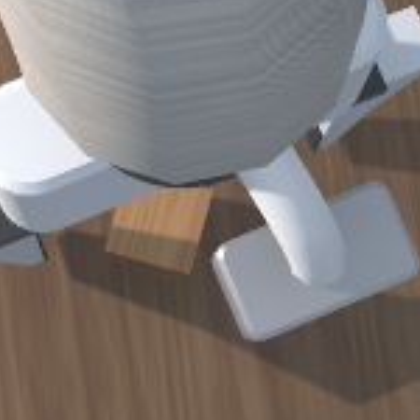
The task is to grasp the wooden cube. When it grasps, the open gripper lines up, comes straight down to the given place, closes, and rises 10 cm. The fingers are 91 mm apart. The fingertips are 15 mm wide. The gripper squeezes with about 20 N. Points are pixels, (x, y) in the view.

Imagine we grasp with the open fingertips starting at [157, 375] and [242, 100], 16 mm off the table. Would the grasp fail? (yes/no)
no
